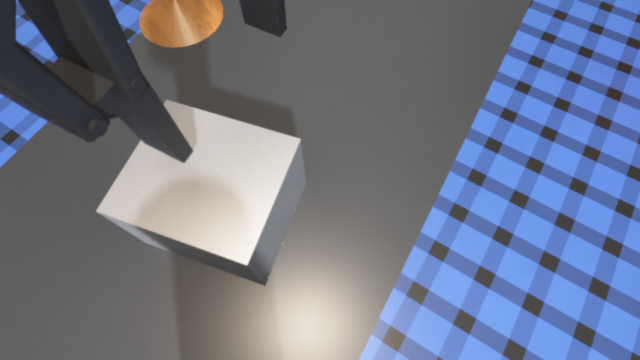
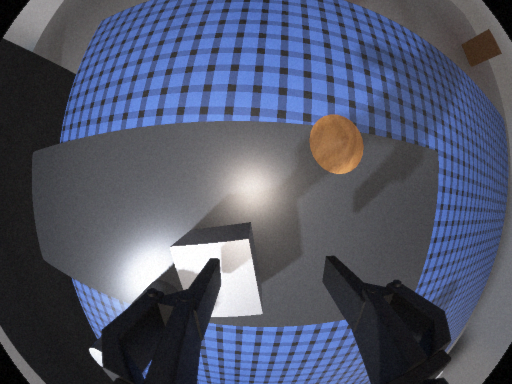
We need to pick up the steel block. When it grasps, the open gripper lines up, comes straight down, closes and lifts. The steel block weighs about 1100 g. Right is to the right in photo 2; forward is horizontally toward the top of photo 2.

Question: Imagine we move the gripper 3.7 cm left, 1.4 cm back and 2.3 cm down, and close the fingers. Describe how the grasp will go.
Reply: It's held firmly, and lifts cleanly.

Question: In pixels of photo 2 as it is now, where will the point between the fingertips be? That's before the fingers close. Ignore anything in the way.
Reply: [221, 273]

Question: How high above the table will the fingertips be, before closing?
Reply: 2.7 cm
